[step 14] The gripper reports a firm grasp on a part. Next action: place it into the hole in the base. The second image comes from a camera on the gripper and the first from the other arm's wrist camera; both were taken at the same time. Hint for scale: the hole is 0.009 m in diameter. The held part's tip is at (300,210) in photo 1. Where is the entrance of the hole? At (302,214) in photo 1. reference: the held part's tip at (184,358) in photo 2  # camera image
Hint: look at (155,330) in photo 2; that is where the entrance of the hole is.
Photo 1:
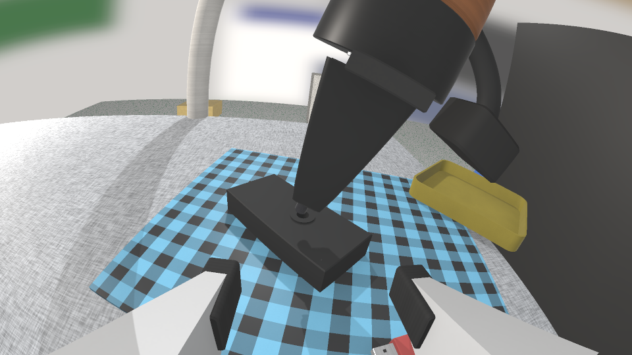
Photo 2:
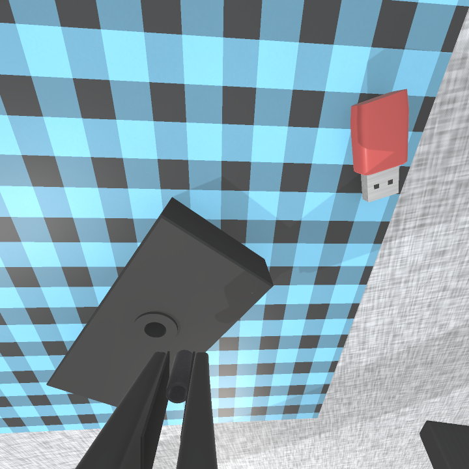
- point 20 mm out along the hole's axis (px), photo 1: (305,190)
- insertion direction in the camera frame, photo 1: [-0.13, 0.88, 0.46]
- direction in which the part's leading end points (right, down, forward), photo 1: [-0.41, 0.78, 0.46]
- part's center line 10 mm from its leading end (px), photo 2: (180,379)
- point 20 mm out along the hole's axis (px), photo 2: (140,377)
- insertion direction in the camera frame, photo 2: [-0.06, -0.45, 0.89]
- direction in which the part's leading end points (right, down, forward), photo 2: [-0.08, -0.17, 0.98]
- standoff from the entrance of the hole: 13.2 mm
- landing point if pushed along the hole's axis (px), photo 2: (188,330)
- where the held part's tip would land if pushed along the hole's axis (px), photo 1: (298,226)
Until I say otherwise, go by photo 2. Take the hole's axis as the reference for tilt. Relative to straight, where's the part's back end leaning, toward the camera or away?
It's leaning toward the camera.
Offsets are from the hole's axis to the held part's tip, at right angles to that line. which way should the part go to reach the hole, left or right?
left
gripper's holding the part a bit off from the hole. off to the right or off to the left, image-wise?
to the right
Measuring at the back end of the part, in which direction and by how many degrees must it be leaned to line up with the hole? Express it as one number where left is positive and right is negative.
-3°
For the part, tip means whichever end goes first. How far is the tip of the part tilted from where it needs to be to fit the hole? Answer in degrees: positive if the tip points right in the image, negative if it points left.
+3°
